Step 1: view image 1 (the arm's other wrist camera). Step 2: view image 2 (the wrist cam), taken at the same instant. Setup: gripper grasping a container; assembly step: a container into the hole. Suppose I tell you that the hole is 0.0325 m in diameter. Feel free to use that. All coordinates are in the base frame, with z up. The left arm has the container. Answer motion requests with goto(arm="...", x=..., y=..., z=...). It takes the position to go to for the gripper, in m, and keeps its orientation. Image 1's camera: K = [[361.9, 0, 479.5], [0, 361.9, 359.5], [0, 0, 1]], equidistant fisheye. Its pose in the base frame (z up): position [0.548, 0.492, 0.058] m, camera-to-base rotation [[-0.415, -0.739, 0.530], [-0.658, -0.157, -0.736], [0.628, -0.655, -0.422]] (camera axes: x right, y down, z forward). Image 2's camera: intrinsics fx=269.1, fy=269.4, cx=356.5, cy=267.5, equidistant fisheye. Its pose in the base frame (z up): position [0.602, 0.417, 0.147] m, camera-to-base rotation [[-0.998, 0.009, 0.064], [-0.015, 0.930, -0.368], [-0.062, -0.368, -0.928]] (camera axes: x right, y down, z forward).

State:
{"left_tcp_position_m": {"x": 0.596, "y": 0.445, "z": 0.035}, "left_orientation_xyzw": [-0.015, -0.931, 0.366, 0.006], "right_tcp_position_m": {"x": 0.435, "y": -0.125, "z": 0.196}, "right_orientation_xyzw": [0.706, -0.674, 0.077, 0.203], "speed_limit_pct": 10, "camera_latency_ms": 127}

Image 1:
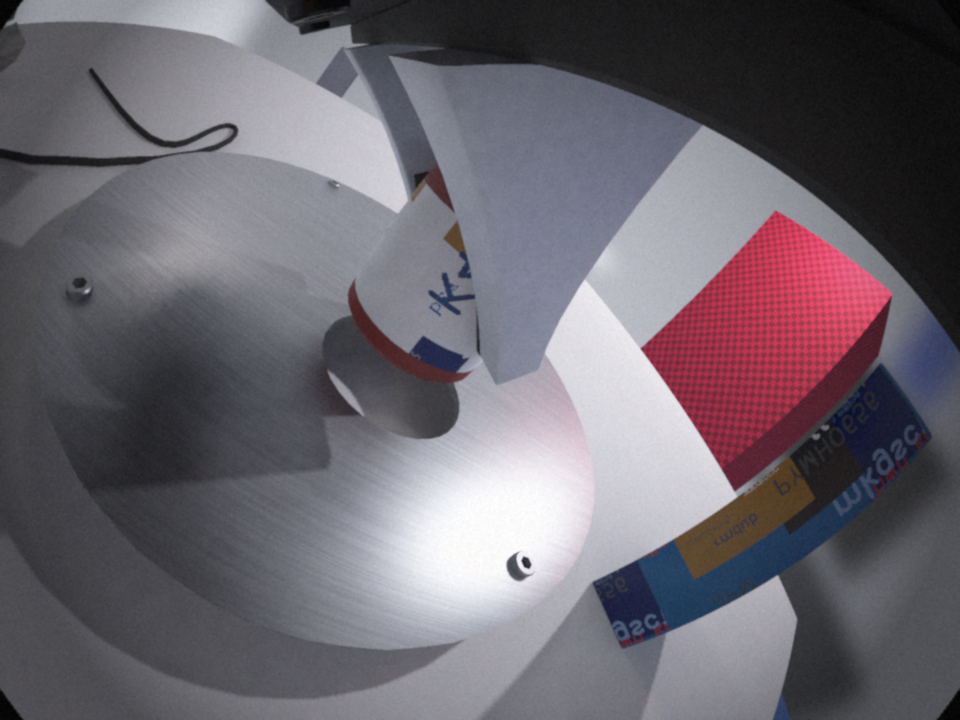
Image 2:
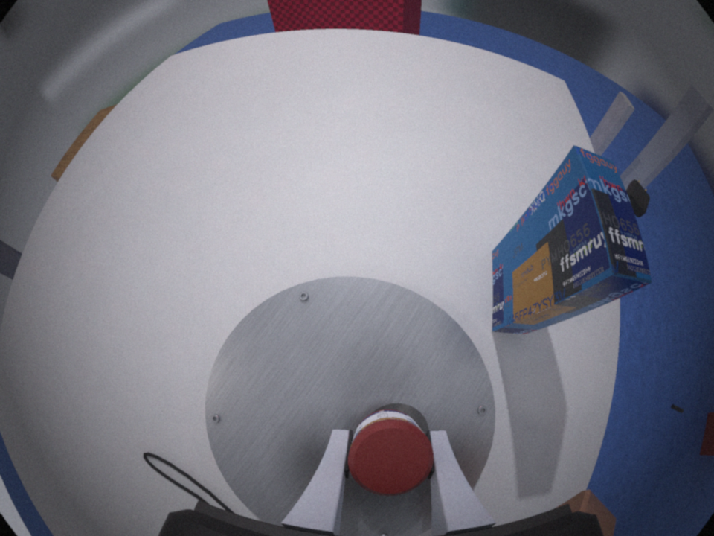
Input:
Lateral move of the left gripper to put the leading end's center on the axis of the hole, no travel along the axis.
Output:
goto(arm="left", x=0.592, y=0.445, z=0.035)
